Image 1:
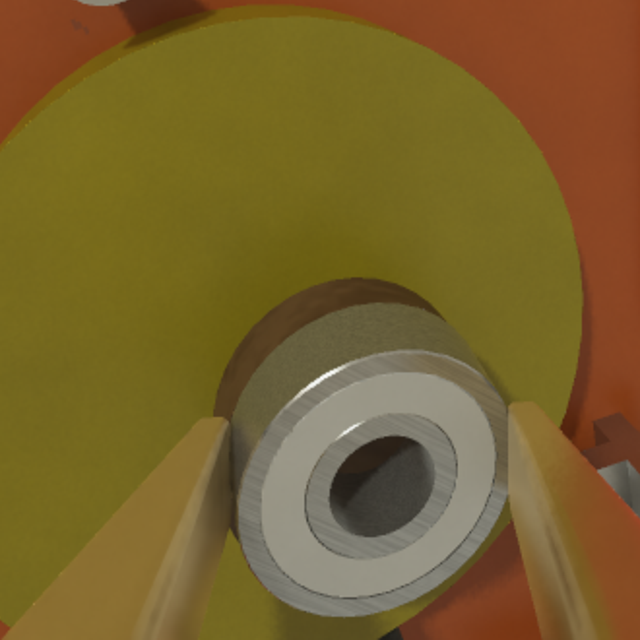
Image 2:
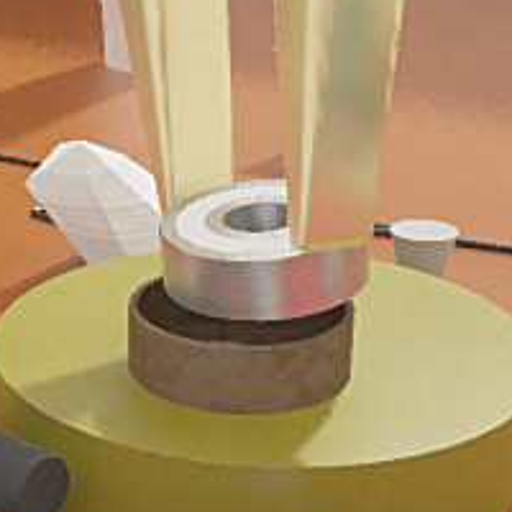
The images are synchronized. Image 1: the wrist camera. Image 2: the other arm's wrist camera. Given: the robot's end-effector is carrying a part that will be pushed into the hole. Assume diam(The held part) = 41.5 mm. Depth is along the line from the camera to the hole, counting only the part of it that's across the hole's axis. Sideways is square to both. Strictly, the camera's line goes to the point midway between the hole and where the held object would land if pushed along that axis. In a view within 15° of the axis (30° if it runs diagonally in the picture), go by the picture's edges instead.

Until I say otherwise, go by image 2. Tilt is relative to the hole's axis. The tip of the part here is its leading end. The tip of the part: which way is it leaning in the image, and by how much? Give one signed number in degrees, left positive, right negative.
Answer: -5°
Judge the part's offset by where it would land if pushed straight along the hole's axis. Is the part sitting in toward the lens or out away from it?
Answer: out
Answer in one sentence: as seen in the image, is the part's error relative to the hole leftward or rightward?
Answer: Its error is rightward.
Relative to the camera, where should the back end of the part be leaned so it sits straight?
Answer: Away from the camera
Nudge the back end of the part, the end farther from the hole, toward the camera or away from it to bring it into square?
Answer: Away from it
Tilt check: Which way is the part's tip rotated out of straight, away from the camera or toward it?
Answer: The tip is rotated 4° away from the camera.
